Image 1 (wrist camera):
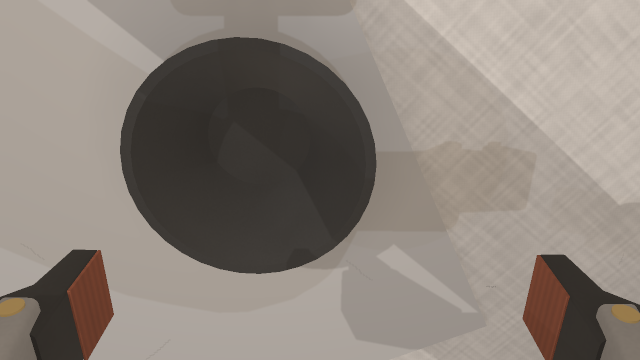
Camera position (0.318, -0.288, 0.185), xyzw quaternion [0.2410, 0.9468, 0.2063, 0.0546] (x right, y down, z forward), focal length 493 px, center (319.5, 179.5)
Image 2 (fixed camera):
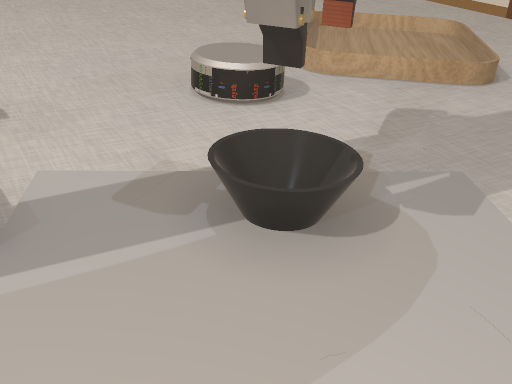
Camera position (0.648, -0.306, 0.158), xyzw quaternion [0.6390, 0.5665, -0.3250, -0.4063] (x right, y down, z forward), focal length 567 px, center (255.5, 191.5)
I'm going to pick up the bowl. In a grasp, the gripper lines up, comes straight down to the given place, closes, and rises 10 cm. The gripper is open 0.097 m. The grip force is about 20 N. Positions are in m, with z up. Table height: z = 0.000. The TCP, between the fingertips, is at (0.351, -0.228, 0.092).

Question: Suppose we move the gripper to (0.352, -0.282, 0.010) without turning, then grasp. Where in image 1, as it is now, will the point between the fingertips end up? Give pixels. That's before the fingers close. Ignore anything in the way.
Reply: (241, 26)

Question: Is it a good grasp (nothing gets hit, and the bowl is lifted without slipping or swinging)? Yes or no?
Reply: No
